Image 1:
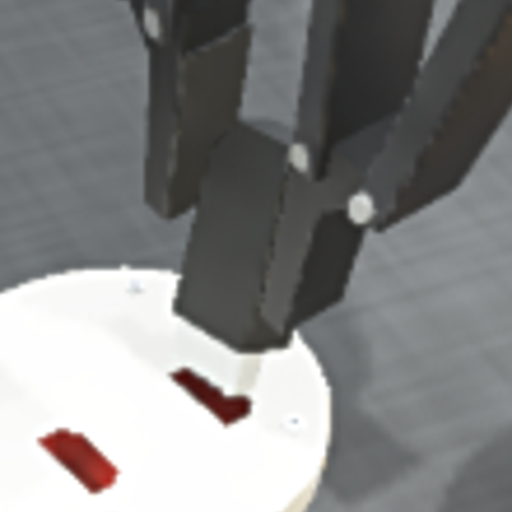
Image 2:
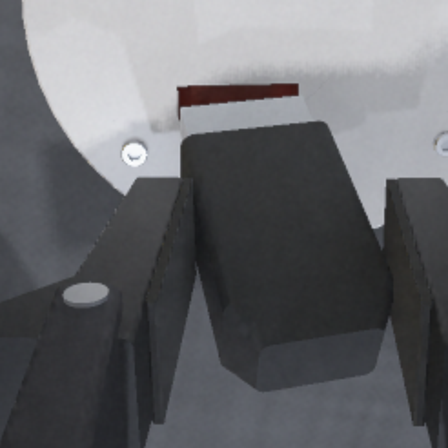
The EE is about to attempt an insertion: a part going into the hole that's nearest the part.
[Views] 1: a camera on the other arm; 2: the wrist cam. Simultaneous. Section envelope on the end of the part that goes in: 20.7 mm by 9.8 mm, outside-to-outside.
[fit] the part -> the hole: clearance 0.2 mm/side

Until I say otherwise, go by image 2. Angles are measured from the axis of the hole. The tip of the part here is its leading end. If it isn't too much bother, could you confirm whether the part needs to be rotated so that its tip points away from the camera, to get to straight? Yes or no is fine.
Yes
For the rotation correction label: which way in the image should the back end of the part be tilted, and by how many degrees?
Left, 5°
